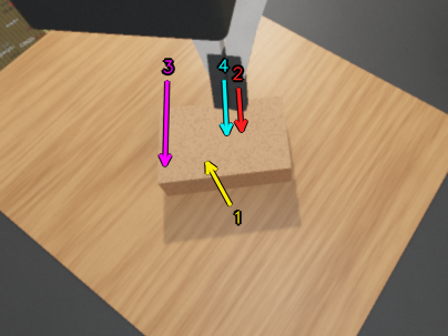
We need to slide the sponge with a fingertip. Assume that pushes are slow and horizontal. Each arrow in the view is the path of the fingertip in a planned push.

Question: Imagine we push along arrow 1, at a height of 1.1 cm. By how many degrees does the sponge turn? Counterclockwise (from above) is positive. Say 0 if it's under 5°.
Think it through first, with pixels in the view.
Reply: The push goes from (229, 204) to (207, 163).
In the view, it goes mostly up.
The center of mass is at (226, 145).
The push's line passes left of the center of mass.
Pushing up, left of the center of mass, turns it clockwise.
Answer: -22
